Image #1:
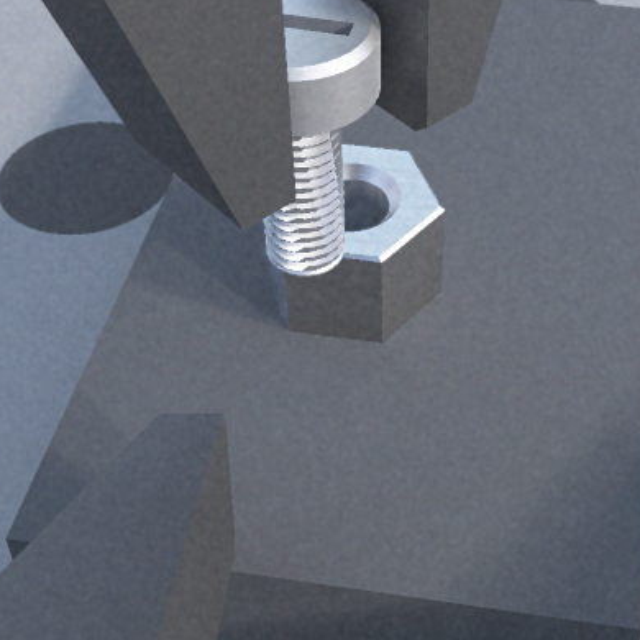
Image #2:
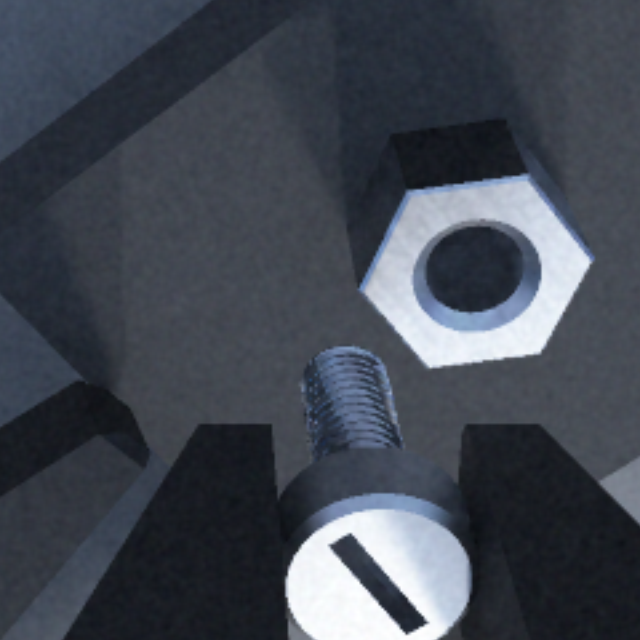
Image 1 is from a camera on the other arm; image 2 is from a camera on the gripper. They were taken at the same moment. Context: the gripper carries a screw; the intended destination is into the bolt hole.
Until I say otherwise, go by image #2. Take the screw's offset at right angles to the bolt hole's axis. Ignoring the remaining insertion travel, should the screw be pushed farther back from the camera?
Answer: No.
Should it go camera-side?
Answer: Yes.
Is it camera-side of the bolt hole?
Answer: No.
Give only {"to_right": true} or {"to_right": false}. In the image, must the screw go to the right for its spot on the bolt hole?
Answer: {"to_right": true}
